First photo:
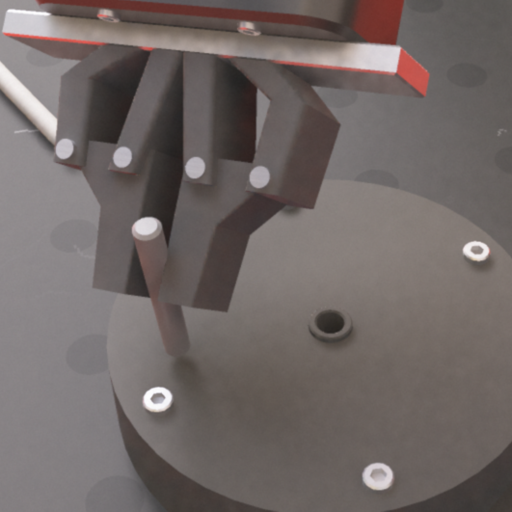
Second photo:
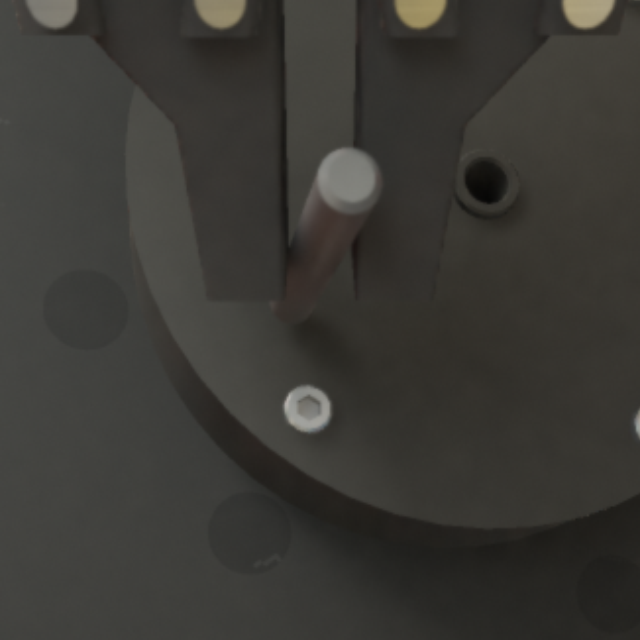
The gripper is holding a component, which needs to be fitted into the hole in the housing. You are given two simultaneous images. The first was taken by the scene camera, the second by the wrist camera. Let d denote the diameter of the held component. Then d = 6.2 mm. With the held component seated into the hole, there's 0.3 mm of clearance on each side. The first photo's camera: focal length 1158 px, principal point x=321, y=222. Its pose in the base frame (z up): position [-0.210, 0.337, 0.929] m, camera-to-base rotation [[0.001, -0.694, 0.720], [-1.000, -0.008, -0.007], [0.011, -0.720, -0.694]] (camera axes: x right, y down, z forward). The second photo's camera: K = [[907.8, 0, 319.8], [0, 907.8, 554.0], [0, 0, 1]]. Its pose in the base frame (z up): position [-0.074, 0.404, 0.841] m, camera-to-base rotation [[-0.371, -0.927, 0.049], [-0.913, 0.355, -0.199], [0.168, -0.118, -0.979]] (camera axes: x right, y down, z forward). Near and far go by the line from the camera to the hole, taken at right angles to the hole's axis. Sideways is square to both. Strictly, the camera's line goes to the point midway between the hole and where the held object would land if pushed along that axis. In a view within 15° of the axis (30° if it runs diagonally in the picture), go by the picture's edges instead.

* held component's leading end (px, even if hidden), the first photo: x=177, y=347
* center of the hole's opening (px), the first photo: x=330, y=321
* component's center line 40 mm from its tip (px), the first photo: x=150, y=242
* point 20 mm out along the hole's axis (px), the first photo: x=332, y=264
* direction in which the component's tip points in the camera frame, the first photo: [0.05, 0.63, 0.77]
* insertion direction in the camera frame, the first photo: [-0.01, 0.72, 0.69]
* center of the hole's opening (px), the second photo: x=487, y=180
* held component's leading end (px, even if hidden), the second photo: x=291, y=304
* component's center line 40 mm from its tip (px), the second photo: x=341, y=199
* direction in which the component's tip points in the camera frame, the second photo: [-0.16, -0.01, 0.99]
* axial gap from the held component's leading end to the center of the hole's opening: 0.4 mm
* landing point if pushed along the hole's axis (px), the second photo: x=290, y=305
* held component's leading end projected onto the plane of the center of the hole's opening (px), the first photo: x=178, y=348
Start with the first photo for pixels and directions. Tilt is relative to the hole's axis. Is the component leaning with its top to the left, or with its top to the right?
Top to the left
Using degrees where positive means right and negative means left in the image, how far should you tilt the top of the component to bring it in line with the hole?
3.9°
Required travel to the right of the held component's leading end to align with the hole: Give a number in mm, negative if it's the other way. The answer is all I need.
+36.7
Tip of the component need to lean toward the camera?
Yes
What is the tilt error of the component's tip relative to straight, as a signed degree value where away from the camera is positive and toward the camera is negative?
+6.5°
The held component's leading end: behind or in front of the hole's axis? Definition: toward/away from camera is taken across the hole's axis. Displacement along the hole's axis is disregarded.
in front
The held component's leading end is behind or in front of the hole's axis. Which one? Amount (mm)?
in front, 6.1 mm
